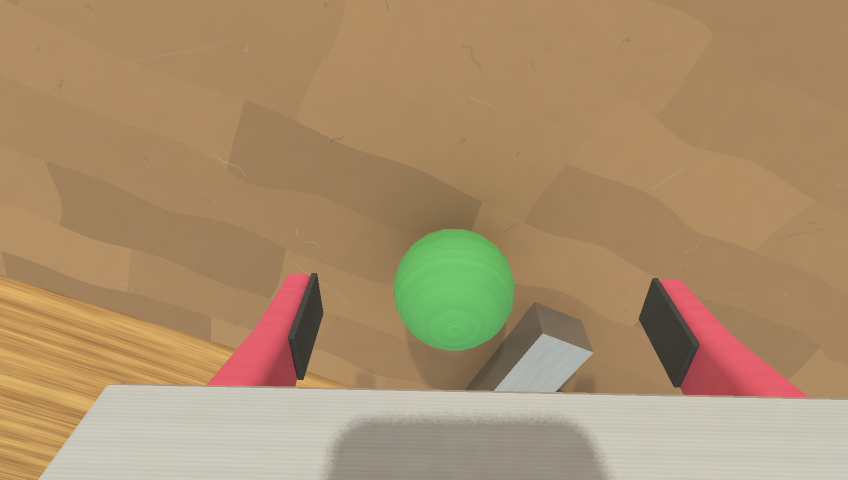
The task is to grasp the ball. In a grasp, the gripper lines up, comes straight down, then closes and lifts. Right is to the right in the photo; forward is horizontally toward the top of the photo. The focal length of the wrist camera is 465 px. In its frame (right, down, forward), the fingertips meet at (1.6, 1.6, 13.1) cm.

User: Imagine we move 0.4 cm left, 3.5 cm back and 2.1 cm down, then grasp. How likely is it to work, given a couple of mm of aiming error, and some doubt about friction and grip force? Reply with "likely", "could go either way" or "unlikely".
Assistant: could go either way
